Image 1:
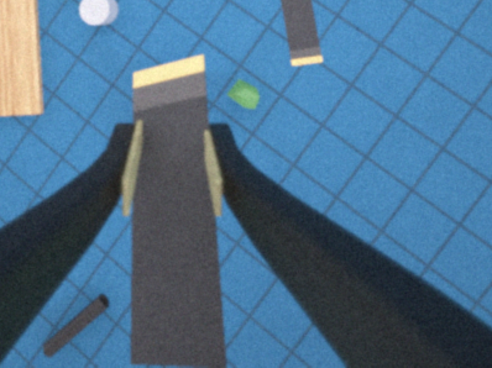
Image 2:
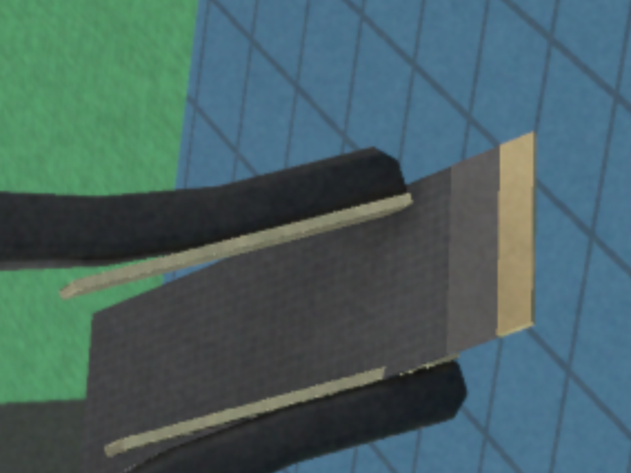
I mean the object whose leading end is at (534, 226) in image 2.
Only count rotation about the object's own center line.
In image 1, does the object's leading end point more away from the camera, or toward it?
away
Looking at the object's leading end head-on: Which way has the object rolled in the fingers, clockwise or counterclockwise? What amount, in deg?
clockwise, 30.4°
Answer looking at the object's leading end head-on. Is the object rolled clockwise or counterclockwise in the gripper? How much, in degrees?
clockwise, 30.4°
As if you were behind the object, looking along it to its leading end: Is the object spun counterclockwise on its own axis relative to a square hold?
yes
